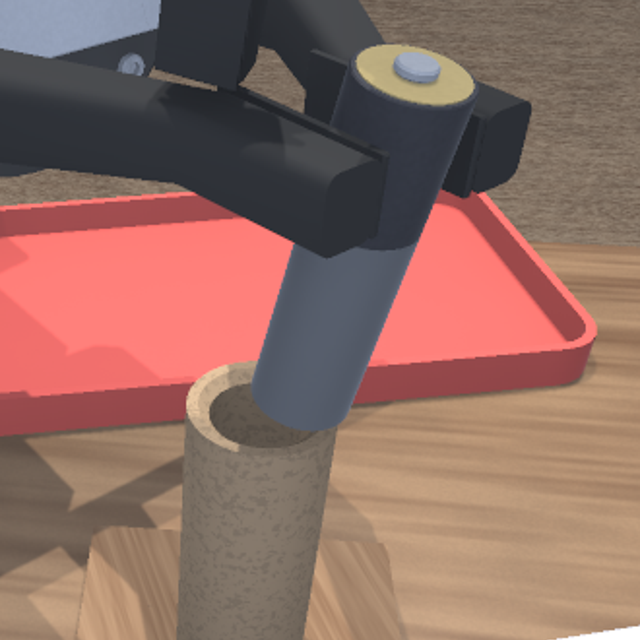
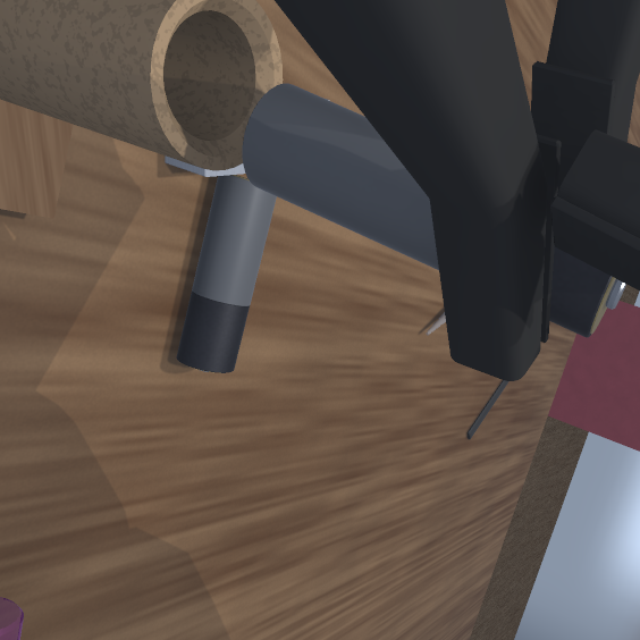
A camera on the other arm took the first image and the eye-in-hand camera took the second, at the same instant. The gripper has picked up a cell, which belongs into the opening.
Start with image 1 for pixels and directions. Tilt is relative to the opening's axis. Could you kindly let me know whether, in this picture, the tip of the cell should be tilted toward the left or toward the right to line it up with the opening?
The tip should be tilted toward the right.
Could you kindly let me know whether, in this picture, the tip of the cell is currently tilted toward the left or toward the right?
The tip is tilted toward the left.
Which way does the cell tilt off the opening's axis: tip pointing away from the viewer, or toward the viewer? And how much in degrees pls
away, 5°
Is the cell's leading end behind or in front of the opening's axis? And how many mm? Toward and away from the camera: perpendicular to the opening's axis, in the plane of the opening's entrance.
in front, 3.9 mm
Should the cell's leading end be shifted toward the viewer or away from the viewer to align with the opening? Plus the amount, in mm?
away, 3.9 mm
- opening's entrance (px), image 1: [262, 406]
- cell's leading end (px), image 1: [299, 396]
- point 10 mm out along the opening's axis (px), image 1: [267, 352]
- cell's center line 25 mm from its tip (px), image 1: [349, 256]
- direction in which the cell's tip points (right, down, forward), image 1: [-0.10, 0.69, 0.71]
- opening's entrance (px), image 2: [223, 81]
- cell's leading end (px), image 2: [274, 136]
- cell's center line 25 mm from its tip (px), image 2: [439, 210]
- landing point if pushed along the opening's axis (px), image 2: [240, 125]
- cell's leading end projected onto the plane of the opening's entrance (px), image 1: [295, 426]
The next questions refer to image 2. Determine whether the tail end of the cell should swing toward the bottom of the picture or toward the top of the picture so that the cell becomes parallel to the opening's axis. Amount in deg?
up, 6°
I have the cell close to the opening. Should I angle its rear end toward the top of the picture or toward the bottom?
Top
